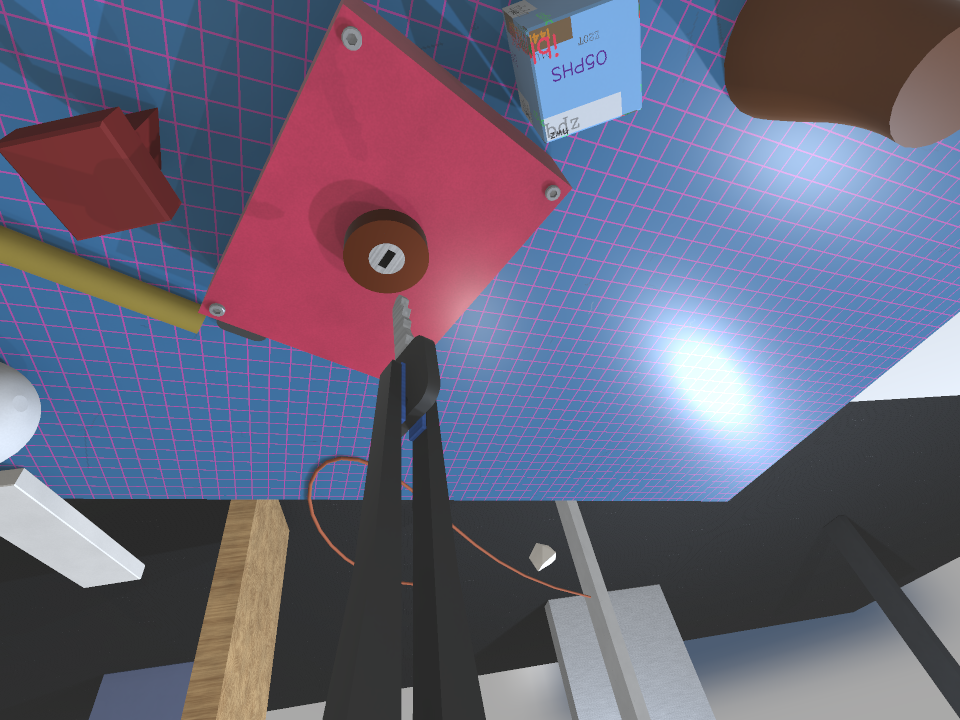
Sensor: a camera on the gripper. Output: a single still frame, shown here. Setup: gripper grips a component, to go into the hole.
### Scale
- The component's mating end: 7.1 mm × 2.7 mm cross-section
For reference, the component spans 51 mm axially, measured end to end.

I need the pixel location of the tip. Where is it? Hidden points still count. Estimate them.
(401, 298)
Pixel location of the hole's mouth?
(386, 259)
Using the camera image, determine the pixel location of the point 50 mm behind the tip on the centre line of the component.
(410, 418)
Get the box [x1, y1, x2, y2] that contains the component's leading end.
[395, 294, 406, 302]
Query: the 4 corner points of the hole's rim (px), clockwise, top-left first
(388, 249), (396, 253), (385, 268), (377, 264)
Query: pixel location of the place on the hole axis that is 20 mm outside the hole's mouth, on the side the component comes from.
(388, 291)
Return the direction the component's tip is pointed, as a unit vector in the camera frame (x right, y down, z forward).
[-0.17, -0.70, 0.69]
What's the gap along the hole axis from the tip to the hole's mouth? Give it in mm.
26.3 mm
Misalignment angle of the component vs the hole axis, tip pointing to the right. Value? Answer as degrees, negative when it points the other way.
0
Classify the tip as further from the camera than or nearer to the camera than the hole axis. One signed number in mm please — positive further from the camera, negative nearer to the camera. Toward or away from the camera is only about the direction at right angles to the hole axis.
-1.6
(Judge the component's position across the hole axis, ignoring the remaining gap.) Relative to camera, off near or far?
Near
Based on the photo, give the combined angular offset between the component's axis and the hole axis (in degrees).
0°
